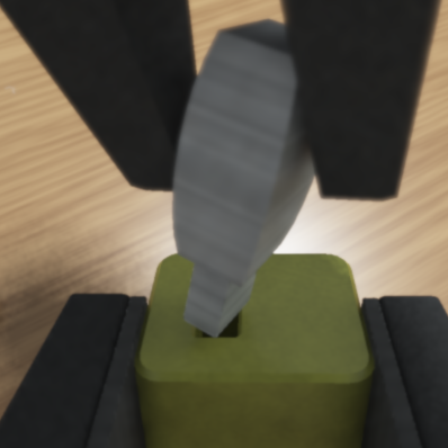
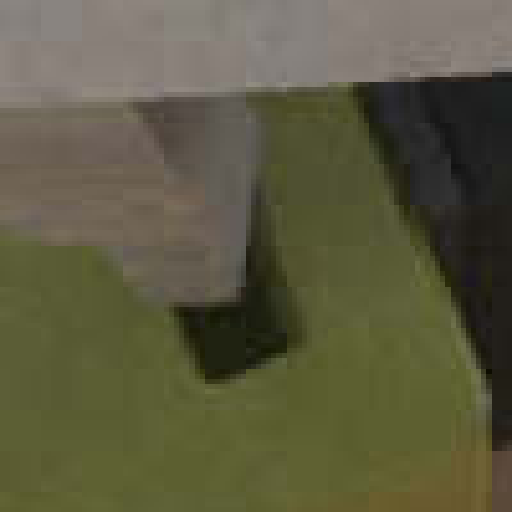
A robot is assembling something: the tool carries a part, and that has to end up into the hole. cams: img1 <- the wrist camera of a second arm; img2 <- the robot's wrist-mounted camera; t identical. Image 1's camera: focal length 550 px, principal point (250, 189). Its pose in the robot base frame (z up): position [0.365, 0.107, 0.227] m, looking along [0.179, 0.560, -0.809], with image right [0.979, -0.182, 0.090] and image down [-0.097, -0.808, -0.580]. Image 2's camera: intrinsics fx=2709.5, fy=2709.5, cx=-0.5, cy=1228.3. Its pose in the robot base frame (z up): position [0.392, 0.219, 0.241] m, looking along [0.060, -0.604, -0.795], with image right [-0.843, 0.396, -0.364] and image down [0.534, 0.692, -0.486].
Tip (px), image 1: (217, 310)
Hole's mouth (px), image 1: (218, 309)
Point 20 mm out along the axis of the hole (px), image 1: (212, 143)
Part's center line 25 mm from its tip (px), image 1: (270, 87)
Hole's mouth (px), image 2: (224, 277)
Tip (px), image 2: (204, 217)
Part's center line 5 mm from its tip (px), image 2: (167, 162)
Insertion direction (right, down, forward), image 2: [0.16, 0.15, 0.98]
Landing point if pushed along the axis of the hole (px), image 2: (207, 237)
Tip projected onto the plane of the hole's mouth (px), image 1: (217, 321)

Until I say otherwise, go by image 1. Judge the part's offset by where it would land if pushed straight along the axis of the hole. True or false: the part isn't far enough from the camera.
True

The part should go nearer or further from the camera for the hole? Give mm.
Further, 1.9 mm.

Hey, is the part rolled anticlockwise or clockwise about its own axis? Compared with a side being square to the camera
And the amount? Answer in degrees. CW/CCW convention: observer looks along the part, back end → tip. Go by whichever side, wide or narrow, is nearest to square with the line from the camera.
Clockwise, 21.9 degrees

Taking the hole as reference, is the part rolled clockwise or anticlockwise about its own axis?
Clockwise

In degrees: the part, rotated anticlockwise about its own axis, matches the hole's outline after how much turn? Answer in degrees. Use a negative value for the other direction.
27.7

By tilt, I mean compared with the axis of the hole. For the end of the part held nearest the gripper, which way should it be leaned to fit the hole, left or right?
left

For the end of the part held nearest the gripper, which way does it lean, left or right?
right

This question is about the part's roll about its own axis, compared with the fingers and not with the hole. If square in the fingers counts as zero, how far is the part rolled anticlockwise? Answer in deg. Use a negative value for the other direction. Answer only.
-7.1
